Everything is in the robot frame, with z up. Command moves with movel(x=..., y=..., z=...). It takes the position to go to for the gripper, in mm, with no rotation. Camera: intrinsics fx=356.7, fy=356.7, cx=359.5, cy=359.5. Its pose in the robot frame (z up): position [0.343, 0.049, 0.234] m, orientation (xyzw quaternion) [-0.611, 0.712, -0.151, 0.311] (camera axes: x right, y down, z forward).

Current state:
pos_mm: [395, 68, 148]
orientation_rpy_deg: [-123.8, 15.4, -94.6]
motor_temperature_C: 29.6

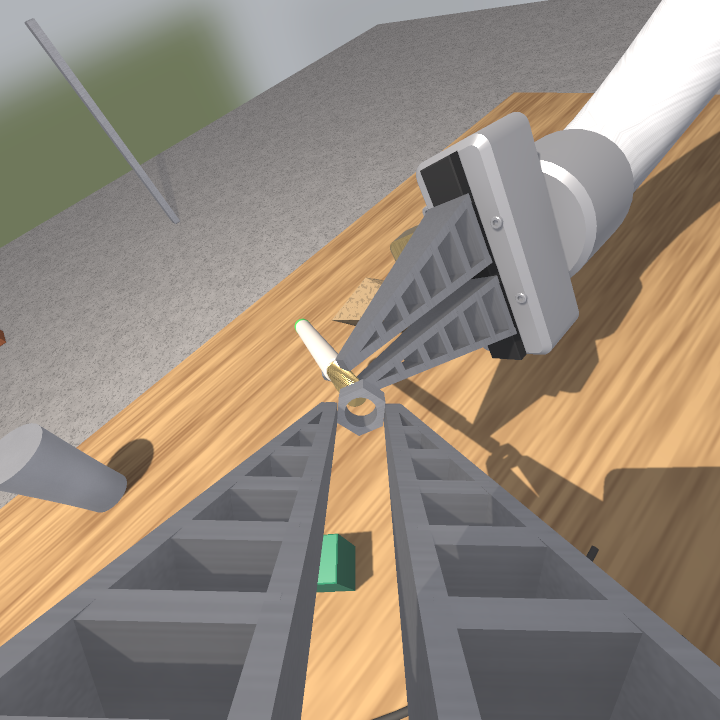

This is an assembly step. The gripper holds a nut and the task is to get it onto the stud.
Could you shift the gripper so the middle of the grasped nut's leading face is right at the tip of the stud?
movel(x=399, y=70, z=145)
